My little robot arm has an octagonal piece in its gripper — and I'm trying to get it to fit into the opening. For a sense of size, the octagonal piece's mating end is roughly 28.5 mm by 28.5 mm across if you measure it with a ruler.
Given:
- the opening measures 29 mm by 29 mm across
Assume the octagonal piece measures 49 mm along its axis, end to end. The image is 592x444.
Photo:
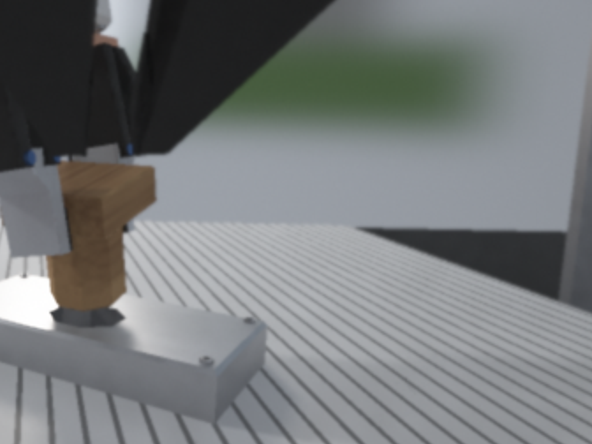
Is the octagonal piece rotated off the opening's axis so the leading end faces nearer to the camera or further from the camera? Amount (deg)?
10° further

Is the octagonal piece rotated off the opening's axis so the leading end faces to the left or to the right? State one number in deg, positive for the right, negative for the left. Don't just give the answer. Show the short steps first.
Leading end at (87, 294)
30 mm back along its center line: (81, 223)
If it were straight, that would be at (90, 220)
The difference has a component of 8.1 px to the left
At about 2.59 px/mm, that's 8.1 / 2.59 = 3.1 mm
Its upper end leans asin(3.1 / 30) = 6° that way, so its leading end points to the right
Final answer: 6

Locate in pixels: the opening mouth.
(86, 314)

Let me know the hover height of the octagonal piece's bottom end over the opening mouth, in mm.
7.0

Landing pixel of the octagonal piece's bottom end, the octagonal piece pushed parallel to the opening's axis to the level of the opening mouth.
(87, 311)

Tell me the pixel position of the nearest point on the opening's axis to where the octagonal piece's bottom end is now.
(87, 297)

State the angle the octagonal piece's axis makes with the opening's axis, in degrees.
11
